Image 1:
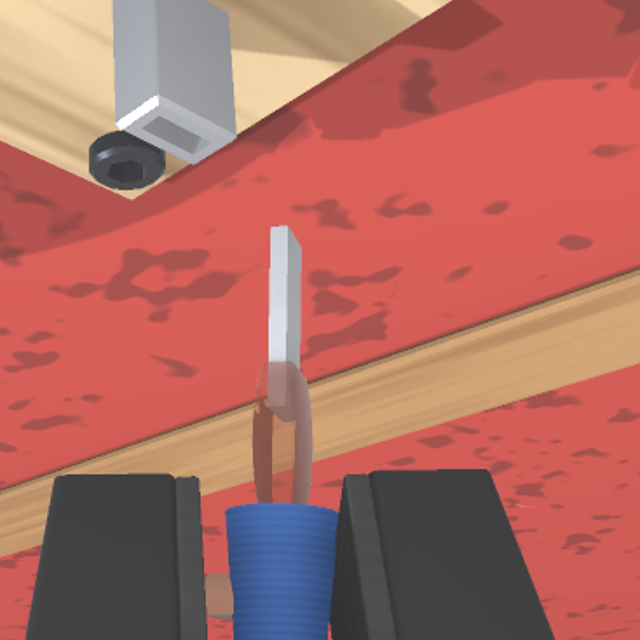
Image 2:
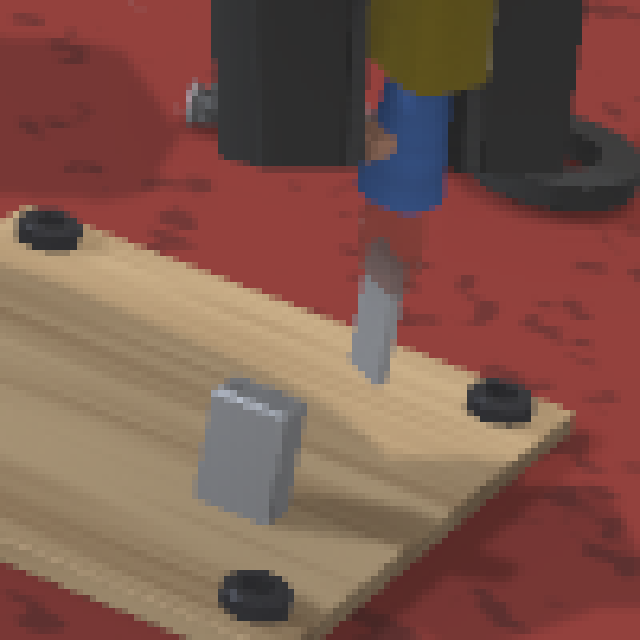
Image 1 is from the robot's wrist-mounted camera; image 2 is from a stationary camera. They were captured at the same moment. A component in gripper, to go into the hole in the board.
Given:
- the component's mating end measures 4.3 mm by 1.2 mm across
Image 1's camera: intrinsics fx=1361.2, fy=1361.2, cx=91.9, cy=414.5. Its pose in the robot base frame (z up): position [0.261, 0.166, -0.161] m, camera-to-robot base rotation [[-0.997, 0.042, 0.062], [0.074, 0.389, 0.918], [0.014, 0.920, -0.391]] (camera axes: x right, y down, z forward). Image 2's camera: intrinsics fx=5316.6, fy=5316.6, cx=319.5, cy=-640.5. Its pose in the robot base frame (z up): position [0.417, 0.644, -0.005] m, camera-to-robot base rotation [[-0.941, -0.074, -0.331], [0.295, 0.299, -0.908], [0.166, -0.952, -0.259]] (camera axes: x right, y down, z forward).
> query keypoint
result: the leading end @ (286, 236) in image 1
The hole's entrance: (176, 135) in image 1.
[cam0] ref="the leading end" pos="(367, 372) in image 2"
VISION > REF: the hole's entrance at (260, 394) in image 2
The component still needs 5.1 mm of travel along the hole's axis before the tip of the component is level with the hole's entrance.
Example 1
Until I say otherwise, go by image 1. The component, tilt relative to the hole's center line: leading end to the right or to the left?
Right
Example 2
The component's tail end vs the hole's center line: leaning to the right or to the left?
Left
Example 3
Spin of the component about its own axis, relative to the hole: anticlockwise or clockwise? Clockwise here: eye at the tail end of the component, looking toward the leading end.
Clockwise
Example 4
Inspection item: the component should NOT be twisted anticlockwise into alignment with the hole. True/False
False
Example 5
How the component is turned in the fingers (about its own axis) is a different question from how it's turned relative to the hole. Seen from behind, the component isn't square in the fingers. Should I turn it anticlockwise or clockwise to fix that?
clockwise
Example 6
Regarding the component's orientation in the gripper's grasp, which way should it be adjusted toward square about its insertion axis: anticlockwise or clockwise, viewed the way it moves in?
Clockwise
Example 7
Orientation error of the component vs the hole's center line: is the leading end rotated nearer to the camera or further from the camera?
Nearer
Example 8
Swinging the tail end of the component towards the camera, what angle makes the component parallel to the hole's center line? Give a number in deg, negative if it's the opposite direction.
+8.9
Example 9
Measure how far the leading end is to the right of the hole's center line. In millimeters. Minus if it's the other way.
+7.0
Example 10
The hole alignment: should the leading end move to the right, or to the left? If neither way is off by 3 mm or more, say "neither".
Left
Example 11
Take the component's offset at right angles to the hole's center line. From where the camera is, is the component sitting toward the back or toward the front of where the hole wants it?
back
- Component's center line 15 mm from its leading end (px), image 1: (283, 446)
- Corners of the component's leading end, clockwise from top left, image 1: (270, 226), (288, 224), (301, 246), (284, 248)
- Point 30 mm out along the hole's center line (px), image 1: (196, 560)
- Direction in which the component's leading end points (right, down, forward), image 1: [0.05, -0.97, 0.24]
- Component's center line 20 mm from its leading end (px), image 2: (401, 183)
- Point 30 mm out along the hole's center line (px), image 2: (316, 82)
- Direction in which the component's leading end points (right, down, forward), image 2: [-0.14, 0.90, 0.42]
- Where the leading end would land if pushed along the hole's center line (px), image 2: (357, 424)
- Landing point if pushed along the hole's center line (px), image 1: (281, 174)
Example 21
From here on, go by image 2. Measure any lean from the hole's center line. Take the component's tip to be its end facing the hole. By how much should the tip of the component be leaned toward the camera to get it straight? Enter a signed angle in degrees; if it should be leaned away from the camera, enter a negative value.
10.0°
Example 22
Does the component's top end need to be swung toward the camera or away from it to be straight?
The top end needs to be swung away from the camera.
